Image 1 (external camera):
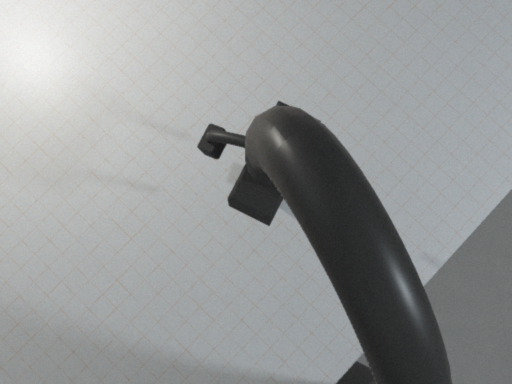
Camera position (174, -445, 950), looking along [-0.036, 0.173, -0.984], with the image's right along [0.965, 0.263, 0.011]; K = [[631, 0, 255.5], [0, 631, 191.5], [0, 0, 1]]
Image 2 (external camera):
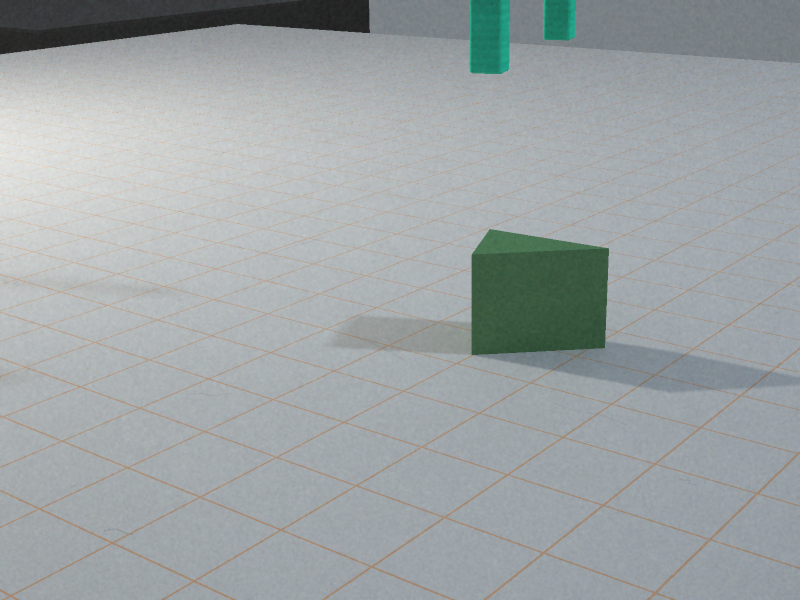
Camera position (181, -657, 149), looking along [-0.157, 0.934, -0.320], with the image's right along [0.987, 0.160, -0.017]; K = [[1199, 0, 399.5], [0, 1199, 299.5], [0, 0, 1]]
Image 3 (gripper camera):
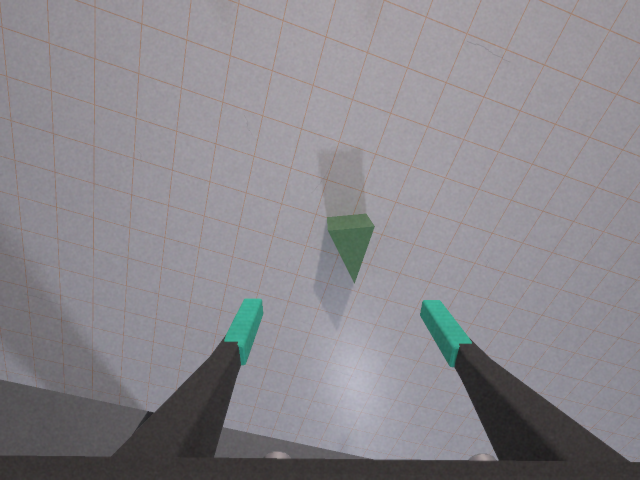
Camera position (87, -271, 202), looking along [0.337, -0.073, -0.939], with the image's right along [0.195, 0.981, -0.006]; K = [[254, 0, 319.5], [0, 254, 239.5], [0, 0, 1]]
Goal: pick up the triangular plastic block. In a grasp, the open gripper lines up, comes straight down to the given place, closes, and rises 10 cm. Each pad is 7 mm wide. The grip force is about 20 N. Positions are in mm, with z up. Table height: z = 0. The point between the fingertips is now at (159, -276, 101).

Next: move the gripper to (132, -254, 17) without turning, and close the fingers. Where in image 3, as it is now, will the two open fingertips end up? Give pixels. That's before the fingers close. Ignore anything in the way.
(306, 204) and (406, 205)

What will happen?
The fingers miss it, and close on air.

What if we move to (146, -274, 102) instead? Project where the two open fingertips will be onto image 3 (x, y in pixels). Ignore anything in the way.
(259, 284) and (424, 285)

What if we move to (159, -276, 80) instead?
(271, 284) and (406, 285)
